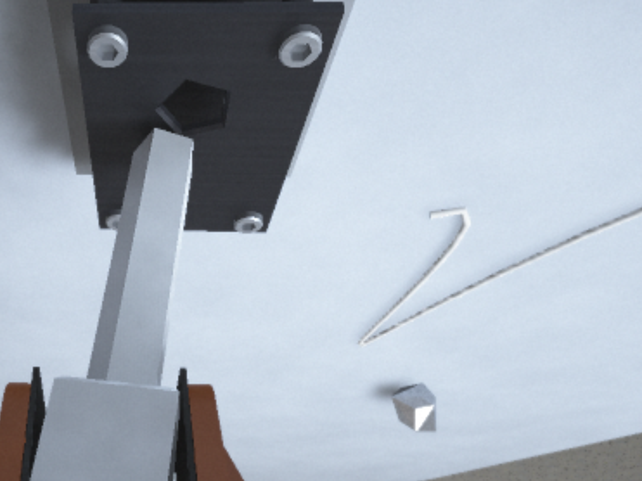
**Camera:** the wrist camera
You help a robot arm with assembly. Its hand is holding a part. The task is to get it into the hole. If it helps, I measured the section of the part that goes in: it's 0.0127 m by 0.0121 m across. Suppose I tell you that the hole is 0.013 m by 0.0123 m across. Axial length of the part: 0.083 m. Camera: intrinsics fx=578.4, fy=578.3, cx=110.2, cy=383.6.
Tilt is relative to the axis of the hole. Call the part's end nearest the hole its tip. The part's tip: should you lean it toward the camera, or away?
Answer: toward
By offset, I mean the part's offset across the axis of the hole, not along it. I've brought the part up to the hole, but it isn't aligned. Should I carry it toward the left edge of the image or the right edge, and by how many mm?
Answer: The right edge, 5.5 mm
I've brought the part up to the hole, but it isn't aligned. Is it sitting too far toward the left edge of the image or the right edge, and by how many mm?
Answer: The left edge, 5.5 mm
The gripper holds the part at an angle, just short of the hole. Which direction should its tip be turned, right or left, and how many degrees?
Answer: Left, 5 degrees
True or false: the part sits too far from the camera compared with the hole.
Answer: True
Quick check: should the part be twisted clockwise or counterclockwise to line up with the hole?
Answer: clockwise
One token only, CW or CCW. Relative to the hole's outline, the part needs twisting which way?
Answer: CW
